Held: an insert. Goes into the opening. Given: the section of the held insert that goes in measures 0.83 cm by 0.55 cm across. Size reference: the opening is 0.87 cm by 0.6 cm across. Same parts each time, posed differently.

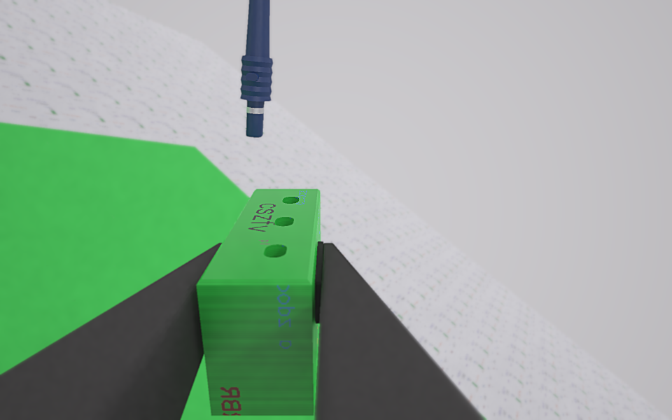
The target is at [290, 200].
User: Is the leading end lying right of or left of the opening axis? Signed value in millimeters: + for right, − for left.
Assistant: -12

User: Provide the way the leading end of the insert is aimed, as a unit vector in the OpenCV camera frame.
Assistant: [-0.09, 0.94, 0.31]

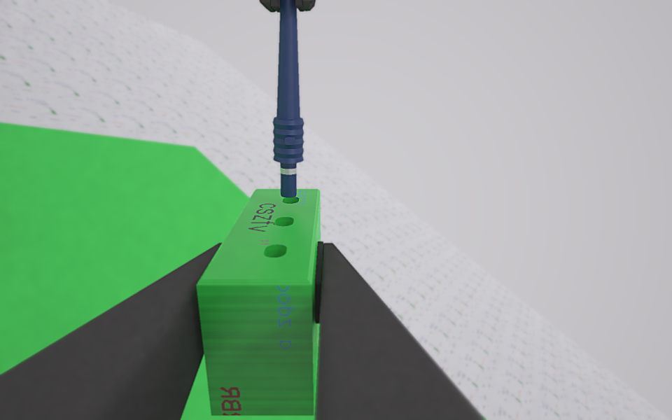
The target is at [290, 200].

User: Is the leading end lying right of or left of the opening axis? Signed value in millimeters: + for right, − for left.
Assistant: -1

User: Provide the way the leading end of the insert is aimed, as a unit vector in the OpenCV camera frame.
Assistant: [-0.03, 0.95, 0.30]

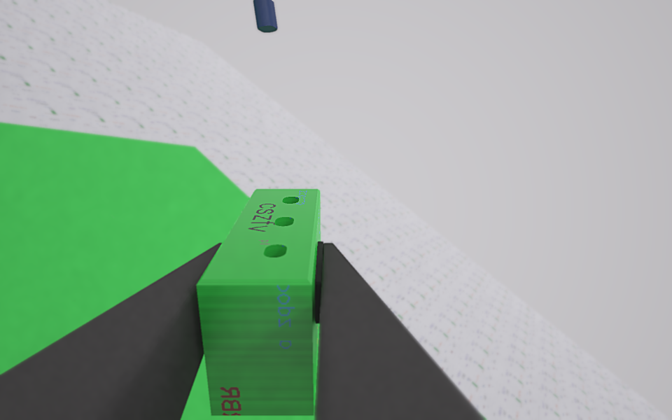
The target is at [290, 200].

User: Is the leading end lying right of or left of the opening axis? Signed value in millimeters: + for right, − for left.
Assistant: -6

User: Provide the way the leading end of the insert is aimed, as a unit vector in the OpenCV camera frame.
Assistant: [0.14, 0.98, 0.13]

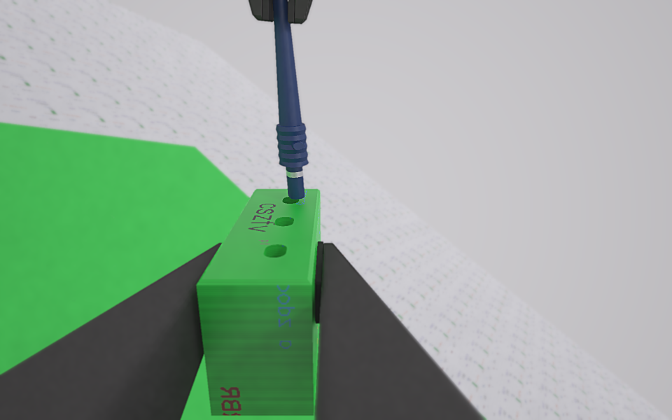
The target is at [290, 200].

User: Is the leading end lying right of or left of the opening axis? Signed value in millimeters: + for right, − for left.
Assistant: 2

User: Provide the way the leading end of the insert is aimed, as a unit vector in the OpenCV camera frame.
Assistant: [0.05, 0.95, 0.32]

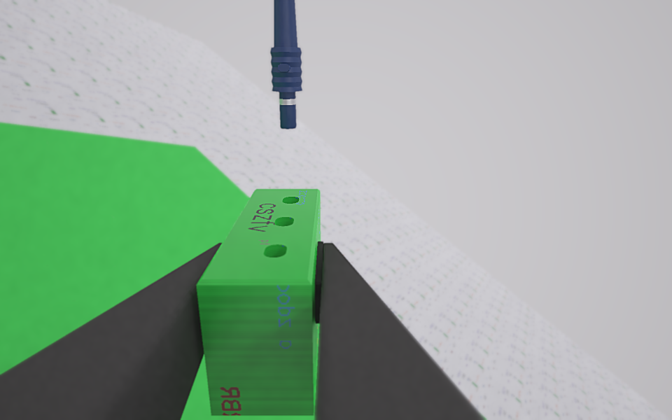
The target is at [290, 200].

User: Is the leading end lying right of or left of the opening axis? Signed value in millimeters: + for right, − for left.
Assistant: 0

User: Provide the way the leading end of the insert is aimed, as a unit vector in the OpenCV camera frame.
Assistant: [0.00, 0.95, 0.32]
